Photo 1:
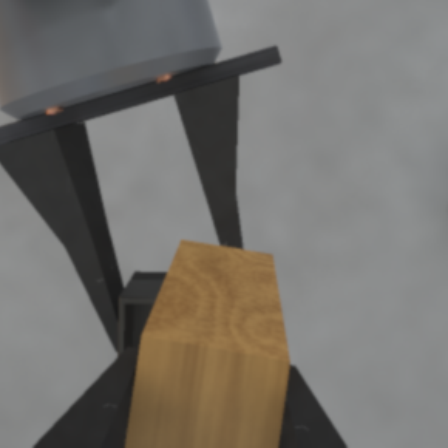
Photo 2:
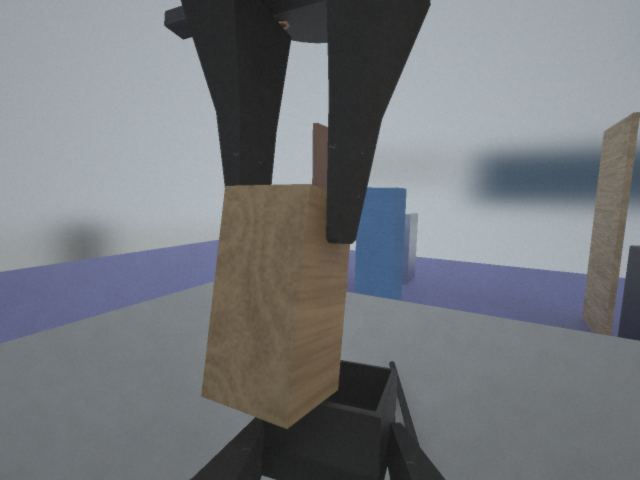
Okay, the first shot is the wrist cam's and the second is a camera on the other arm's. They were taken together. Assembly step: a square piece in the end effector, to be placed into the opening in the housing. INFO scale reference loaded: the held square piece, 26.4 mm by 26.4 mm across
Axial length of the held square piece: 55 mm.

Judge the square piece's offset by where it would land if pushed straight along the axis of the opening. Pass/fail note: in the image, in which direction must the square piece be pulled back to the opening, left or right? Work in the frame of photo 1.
Left
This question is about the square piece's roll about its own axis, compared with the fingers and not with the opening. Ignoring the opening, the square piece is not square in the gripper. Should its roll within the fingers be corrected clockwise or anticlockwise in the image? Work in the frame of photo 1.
Anticlockwise
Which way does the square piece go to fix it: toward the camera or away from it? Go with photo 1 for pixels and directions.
Away from the camera, 20.5 mm.
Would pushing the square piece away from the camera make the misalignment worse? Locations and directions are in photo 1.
No
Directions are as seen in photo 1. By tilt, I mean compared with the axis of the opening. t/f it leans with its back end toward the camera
false
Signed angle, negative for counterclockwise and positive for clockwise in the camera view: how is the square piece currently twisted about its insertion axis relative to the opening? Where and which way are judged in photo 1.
8°
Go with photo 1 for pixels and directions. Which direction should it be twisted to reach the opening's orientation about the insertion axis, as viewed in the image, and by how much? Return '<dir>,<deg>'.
counterclockwise,8
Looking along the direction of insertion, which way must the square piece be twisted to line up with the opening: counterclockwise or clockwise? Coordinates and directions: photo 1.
counterclockwise
